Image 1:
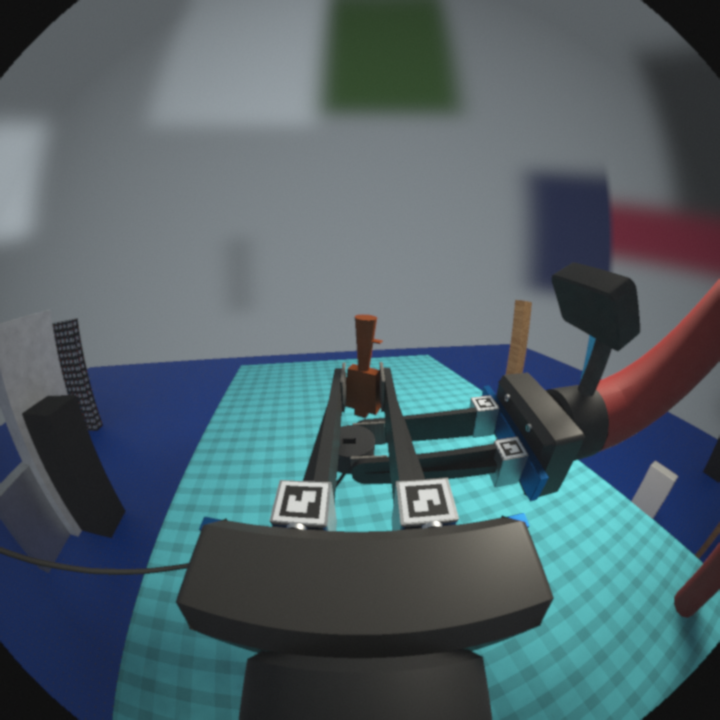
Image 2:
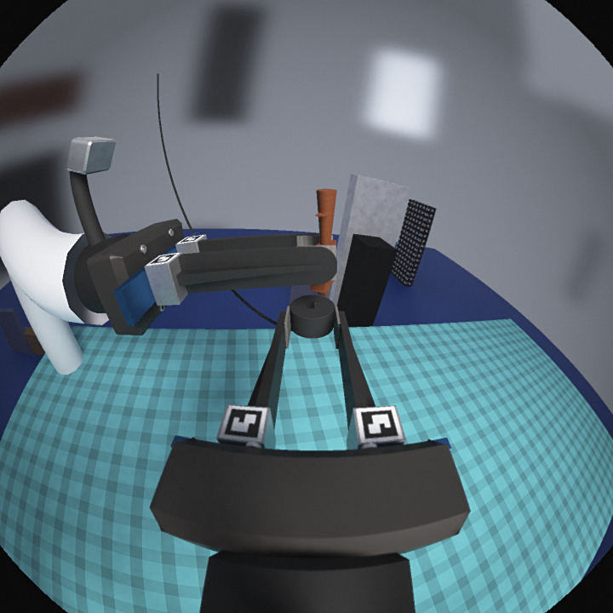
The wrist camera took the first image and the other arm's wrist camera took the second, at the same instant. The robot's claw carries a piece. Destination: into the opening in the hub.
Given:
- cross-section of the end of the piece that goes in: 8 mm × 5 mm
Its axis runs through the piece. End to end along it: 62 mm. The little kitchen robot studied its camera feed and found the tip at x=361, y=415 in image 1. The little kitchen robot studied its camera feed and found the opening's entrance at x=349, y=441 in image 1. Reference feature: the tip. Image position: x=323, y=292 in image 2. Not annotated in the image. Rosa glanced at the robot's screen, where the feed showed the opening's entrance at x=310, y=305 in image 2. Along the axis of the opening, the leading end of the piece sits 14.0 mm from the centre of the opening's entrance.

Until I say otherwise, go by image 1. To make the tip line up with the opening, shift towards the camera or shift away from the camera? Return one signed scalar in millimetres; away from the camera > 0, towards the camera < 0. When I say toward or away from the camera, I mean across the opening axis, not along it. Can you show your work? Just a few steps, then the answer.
Image 1: tip at x=361, y=415, opening at x=349, y=441
Image 2: tip at x=323, y=292, opening at x=310, y=305
Let g be the gap along the axis, d the offset away from image 1's camera, and s the offset to the right in image 1
s ≈ 8.2 mm
In image 1 it looks 15.6 mm out along the axis: 0.75 g + 0.66 d - 0.02 s = 15.6
In image 2 it looks 8.4 mm across the axis (right is positive): 1.0 d + 0.04 s = 8.4
Solving: g = 13.9 mm, d = 8.1 mm
=> -8.1

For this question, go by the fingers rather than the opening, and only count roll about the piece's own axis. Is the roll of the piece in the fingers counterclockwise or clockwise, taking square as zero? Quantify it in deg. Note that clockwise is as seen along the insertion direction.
clockwise, 24°

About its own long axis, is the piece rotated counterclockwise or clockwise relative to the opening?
clockwise

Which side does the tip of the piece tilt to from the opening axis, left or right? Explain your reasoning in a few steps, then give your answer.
Tip at x=361, y=415
50 mm back along its center line: x=365, y=338
If it were straight, that would be at x=360, y=338
The difference has a component of 4.6 px right
At about 1.89 px/mm, that's 4.6 / 1.89 = 2.4 mm
Its back end leans asin(2.4 / 50) = 3° that way, so its tip points left
=> left
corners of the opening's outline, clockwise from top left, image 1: x=342, y=438, x=356, y=438, x=355, y=444, x=341, y=444
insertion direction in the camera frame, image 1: [0.01, 0.90, 0.43]
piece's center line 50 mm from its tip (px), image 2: x=326, y=211
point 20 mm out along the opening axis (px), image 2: x=310, y=278
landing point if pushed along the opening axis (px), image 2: x=323, y=311
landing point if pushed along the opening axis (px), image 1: x=361, y=432

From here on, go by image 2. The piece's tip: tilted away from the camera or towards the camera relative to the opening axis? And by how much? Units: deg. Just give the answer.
away, 3°

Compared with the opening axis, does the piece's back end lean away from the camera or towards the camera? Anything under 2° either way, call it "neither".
towards
